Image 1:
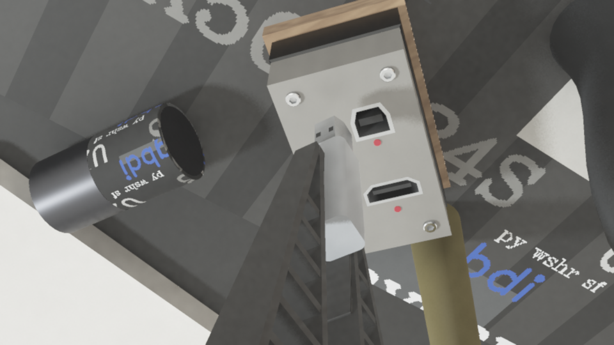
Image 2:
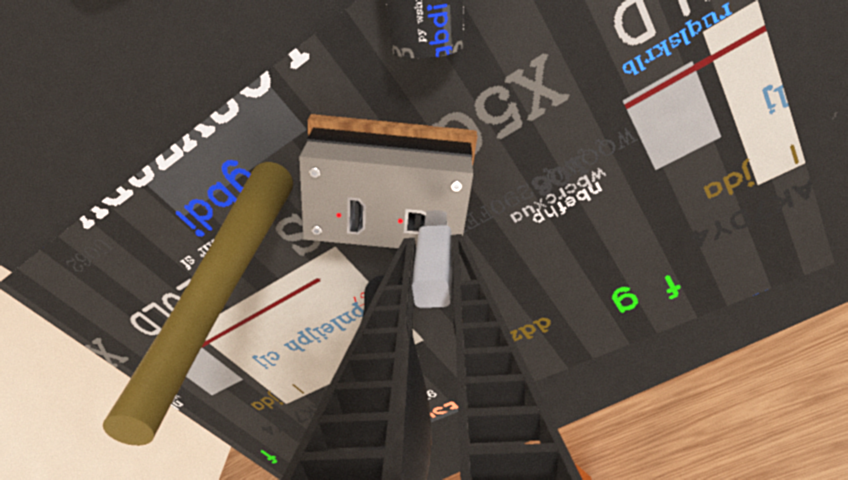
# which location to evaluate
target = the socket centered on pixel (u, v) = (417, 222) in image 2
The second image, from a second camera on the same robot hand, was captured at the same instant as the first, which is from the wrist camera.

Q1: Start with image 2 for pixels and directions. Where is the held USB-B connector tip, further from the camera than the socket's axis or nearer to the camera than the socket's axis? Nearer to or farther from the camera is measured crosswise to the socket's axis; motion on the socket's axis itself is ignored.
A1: nearer

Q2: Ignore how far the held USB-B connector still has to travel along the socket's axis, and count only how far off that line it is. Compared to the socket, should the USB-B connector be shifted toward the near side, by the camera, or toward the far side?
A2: Toward the far side, 8.7 mm.

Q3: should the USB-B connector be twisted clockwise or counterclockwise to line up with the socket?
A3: clockwise

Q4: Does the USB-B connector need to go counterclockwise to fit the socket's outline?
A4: No
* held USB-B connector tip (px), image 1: (331, 130)
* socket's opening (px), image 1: (371, 121)
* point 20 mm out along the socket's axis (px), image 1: (374, 163)
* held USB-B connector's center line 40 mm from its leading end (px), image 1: (334, 234)
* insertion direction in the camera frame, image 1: [0.03, -0.57, 0.82]
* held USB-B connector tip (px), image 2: (437, 219)
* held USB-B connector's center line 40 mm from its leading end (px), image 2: (431, 291)
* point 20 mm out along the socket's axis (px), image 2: (415, 252)
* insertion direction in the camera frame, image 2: [0.03, -0.57, 0.82]
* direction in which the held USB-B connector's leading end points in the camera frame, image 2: [0.07, -0.57, 0.82]
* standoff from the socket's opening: 10.8 mm
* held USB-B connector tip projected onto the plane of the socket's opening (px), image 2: (437, 203)
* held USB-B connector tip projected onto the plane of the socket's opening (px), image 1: (331, 109)

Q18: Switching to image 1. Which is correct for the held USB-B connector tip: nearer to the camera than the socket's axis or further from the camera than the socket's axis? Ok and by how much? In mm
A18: nearer, 4.4 mm

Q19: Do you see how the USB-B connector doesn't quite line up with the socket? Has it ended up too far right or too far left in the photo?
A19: It's ended up too far left.

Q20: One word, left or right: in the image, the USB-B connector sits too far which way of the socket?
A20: left

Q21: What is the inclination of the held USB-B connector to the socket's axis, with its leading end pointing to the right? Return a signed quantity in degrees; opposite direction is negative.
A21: -1
